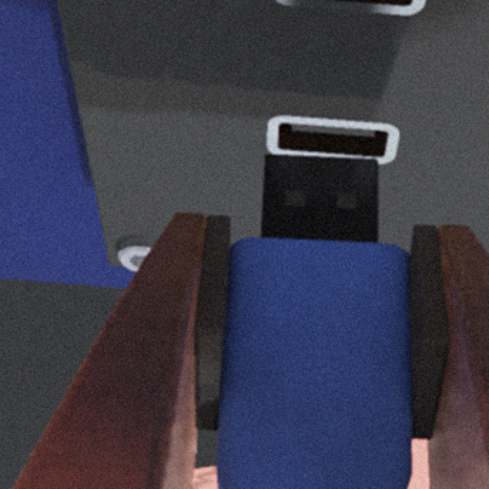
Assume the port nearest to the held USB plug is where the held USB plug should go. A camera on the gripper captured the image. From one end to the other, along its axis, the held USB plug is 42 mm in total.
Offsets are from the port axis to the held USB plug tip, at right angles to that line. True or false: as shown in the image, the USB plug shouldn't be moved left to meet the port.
True
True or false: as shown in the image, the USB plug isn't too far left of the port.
False
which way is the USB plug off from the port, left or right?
left
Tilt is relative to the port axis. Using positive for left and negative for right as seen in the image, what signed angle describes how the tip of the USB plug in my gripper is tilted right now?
2°
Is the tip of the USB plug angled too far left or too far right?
Too far left
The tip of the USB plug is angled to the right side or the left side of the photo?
It is angled to the left side.
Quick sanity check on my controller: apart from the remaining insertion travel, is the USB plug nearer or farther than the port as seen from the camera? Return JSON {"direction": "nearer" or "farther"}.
{"direction": "nearer"}
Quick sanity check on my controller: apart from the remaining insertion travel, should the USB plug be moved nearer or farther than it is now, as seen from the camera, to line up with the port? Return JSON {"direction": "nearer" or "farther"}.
{"direction": "farther"}
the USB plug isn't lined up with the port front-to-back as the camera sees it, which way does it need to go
back, away from the camera
